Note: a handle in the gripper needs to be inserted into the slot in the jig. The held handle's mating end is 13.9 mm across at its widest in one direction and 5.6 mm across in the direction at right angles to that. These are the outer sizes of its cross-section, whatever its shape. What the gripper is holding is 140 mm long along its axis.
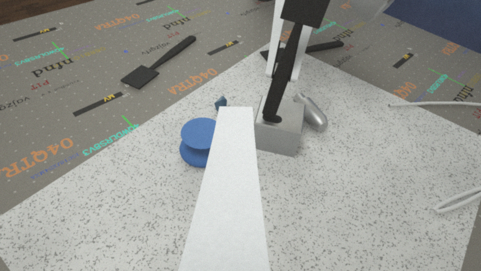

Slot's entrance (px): [272, 118]
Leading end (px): [267, 116]
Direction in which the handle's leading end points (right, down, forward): [-0.16, 0.64, 0.75]
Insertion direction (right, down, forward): [-0.07, 0.66, 0.75]
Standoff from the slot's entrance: 0.6 mm
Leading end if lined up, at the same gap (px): [272, 117]
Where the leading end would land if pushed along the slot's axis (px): [267, 117]
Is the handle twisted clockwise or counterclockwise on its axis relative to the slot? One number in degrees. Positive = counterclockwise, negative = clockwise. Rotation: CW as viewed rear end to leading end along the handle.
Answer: 0
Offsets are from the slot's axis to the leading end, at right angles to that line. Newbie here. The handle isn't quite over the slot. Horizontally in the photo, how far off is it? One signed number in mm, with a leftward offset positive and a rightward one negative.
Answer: +4.6 mm
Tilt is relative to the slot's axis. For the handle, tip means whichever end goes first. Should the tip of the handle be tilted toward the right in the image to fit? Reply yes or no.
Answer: yes
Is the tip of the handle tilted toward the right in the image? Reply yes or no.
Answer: no
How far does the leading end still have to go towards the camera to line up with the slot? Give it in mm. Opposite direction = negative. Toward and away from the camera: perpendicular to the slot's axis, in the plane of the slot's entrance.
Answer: 0.3
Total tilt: 6°
